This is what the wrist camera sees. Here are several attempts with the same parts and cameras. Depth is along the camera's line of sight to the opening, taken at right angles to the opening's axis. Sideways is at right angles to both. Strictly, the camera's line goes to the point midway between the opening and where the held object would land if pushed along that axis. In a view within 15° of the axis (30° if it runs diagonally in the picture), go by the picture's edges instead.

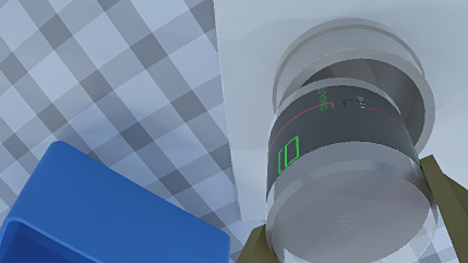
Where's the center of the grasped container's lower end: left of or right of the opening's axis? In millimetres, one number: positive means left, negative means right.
10.1
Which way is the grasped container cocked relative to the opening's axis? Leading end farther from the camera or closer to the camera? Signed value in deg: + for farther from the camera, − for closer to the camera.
0
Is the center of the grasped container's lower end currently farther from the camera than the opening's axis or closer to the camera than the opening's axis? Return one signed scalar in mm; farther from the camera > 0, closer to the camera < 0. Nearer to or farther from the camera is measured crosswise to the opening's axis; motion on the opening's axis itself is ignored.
2.0
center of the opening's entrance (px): (357,123)
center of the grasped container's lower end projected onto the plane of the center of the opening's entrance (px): (335,131)

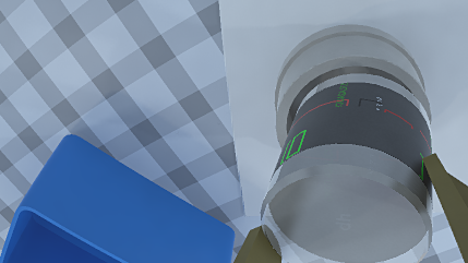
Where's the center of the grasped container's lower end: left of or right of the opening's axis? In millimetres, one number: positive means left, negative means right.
-3.4
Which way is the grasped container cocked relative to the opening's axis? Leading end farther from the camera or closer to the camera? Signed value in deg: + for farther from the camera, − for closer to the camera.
-1
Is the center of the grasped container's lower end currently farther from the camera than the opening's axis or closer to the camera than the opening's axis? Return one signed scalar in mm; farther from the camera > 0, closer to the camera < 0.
-3.5
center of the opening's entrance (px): (354,127)
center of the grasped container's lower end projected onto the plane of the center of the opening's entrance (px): (360,120)

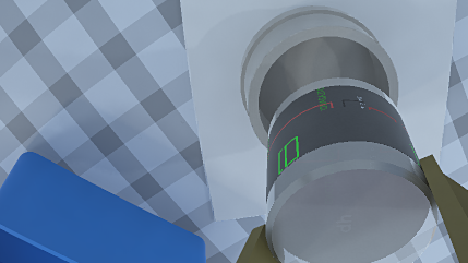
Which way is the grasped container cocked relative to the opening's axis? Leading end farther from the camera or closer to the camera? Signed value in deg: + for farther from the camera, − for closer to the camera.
-1
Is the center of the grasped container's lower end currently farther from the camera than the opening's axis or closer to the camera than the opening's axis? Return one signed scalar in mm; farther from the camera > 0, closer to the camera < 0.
9.2
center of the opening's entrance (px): (325,101)
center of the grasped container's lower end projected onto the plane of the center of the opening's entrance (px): (327,120)
